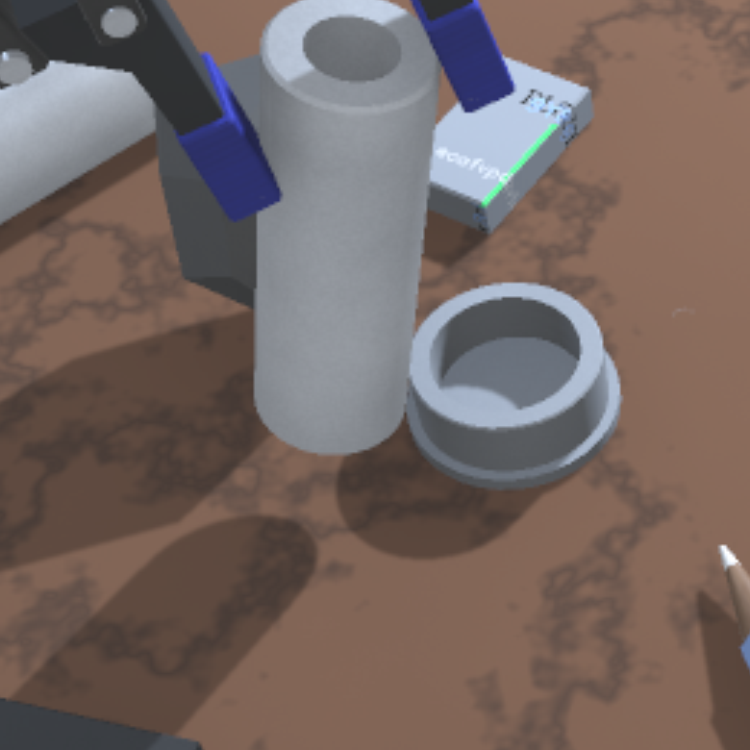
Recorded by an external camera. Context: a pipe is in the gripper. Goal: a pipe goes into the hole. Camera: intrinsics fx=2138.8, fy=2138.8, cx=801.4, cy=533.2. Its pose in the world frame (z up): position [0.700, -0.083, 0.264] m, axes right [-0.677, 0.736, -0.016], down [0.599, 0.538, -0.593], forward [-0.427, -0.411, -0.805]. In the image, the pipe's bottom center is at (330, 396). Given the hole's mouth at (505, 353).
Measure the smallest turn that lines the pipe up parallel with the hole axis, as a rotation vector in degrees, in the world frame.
[9, 9, 0]
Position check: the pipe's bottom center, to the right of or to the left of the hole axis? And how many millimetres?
left, 32 mm
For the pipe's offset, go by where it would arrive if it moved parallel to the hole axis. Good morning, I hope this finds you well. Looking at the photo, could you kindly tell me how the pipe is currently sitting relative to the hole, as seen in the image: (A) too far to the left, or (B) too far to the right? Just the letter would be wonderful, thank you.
A
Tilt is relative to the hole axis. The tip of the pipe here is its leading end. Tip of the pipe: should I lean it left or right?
Right.
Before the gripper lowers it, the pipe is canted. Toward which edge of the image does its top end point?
Right
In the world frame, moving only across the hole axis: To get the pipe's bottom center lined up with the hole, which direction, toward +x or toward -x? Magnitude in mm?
-x, 30 mm
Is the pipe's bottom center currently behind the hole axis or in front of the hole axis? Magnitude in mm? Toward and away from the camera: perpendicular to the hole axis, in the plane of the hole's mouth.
in front, 6 mm
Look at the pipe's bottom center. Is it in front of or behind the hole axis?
in front
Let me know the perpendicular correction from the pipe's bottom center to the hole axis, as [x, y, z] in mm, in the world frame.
[-30.2, 11.3, 0.0]
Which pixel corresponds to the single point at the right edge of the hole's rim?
(578, 336)
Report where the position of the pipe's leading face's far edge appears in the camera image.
(319, 340)
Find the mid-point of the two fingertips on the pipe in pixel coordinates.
(360, 124)
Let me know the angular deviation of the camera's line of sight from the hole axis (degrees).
42 degrees
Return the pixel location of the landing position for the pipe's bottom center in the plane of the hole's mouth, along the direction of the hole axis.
(337, 417)
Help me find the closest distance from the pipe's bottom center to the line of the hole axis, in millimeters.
32 mm
